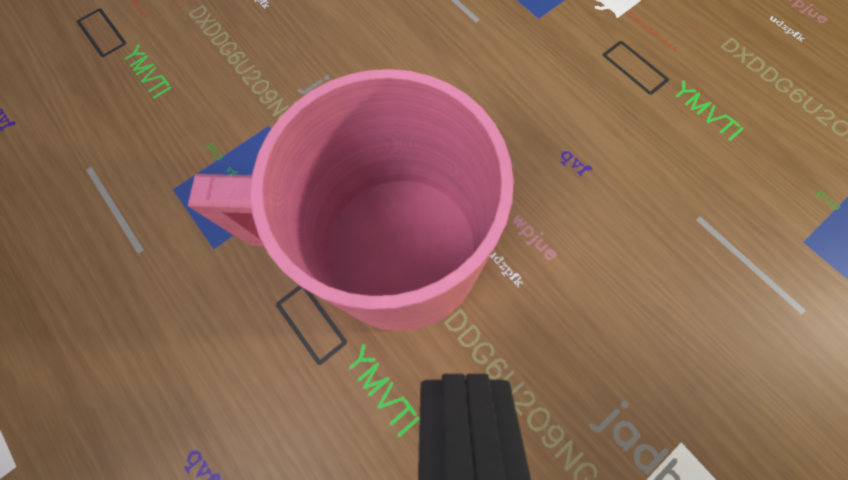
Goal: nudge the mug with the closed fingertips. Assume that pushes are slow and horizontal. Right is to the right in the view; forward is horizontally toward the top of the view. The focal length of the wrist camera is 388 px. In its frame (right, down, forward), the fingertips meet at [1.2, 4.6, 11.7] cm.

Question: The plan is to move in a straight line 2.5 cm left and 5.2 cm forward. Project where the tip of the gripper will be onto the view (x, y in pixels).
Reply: [387, 229]

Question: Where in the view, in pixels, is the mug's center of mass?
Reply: [381, 227]

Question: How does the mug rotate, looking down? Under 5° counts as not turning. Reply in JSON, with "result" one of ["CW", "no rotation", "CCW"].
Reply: {"result": "no rotation"}

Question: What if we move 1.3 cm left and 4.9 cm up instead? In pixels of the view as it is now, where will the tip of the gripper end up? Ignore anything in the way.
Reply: [416, 414]

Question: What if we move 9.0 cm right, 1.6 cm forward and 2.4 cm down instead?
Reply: [699, 343]
